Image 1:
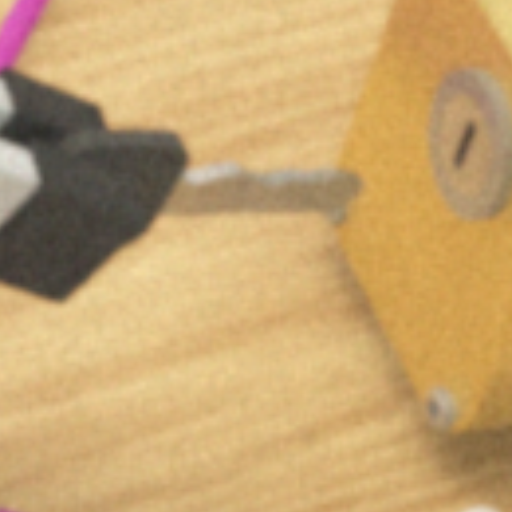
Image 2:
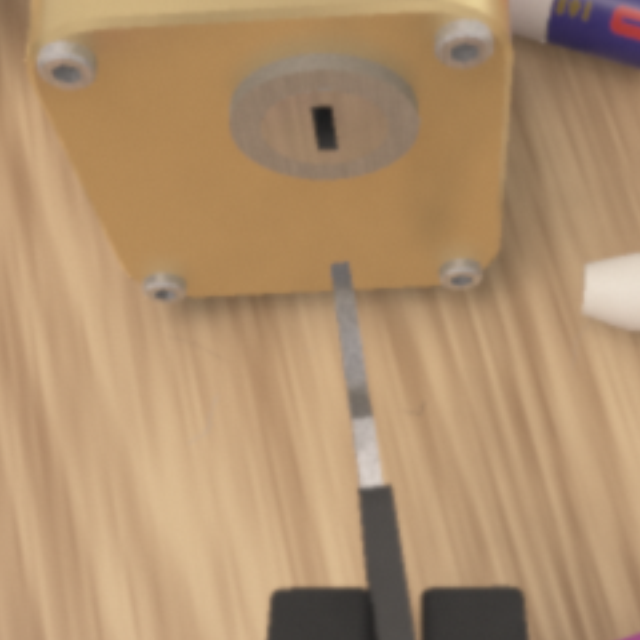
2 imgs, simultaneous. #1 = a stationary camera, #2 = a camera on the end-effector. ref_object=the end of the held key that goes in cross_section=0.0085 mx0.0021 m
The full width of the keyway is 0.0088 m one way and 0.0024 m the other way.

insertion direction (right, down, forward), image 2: [-0.03, -0.92, 0.39]
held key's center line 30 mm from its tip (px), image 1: (183, 189)
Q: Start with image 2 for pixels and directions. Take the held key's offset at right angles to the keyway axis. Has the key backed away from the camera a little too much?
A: Yes
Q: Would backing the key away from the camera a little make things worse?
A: Yes
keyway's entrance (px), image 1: (464, 145)
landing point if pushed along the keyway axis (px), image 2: (338, 153)
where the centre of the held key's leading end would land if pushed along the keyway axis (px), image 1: (457, 176)
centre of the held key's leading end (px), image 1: (358, 186)
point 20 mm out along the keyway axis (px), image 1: (335, 157)
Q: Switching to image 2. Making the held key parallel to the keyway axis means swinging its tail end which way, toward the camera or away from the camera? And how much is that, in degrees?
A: away, 13°
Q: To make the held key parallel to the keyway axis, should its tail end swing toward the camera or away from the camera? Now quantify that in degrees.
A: away, 13°
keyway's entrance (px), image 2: (324, 128)
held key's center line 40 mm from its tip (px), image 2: (385, 587)
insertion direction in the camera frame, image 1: [0.96, -0.09, 0.26]
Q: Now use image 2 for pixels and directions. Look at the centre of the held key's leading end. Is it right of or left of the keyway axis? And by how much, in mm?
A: right, 1.5 mm
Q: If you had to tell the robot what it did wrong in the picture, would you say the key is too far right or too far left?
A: I'd say it's too far right.
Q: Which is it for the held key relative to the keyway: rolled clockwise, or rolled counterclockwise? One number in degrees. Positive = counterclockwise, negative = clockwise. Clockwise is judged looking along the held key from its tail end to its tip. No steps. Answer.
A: -2
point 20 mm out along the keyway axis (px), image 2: (326, 284)
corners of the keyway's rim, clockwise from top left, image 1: (470, 116), (477, 128), (459, 173), (452, 161)
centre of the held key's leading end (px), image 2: (340, 270)
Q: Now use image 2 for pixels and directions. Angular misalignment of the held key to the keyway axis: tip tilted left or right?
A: left
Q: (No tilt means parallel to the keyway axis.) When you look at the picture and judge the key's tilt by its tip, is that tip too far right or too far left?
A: The tip is too far left.
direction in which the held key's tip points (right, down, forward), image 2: [-0.13, -0.81, 0.57]
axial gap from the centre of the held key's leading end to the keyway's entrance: 15.4 mm
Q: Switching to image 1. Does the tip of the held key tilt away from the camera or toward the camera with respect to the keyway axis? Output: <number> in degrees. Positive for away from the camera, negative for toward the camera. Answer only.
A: 13
